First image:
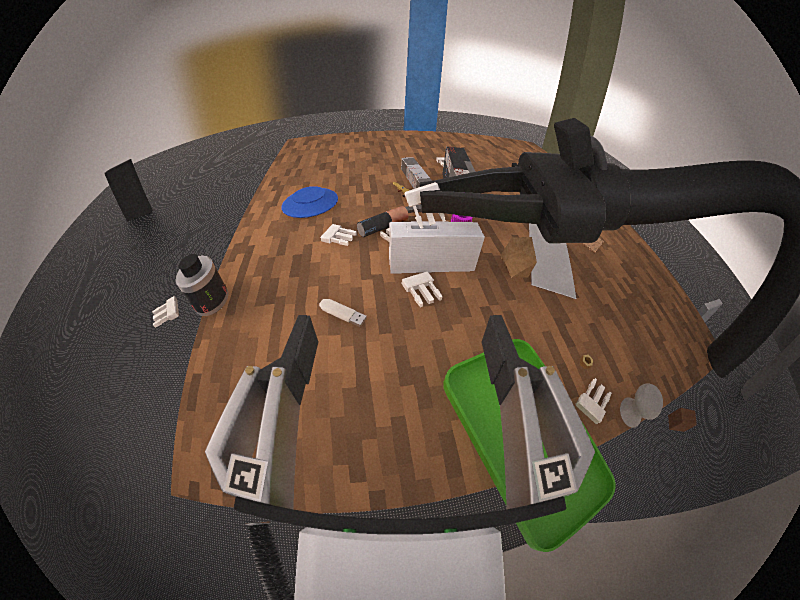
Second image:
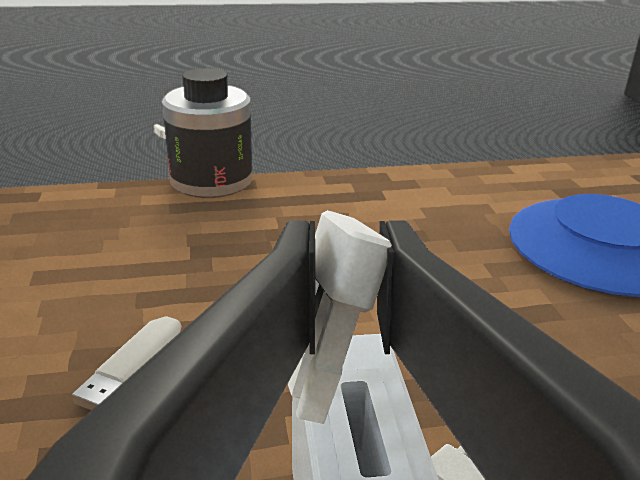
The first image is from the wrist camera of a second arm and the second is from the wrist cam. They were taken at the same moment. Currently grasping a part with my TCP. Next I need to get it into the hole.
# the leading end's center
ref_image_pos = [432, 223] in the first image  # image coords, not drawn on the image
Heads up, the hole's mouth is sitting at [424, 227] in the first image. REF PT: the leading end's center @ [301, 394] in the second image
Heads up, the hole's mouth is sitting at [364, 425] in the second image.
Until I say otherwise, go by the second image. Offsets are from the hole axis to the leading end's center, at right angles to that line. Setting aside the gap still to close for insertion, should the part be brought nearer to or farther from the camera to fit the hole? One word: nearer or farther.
farther
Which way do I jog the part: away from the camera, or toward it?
away
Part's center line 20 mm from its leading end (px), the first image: [426, 204]
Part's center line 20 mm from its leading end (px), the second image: [329, 305]
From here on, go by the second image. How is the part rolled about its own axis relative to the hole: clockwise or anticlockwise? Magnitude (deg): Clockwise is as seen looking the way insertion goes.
1° clockwise
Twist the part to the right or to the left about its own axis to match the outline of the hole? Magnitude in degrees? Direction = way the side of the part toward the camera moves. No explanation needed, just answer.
1° right
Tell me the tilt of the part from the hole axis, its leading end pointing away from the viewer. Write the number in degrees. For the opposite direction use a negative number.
-24
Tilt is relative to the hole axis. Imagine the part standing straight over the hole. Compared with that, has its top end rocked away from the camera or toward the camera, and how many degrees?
Away from the camera, 24 degrees.
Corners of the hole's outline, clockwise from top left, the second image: [339, 382], [366, 380], [392, 475], [361, 478]
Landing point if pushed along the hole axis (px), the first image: [430, 235]
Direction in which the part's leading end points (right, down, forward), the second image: [-0.29, 0.95, 0.12]
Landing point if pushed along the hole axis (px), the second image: [300, 443]
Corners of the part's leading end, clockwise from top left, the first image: [419, 227], [444, 219], [445, 220], [420, 228]
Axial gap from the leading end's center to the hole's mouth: 14.3 mm
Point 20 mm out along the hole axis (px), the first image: [426, 210]
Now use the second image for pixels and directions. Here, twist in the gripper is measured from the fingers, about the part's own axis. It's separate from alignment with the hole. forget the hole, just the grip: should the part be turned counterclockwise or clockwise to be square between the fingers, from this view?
clockwise
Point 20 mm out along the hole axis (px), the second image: [369, 357]
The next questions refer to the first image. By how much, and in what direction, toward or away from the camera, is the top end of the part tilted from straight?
14° away from the camera
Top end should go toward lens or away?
toward
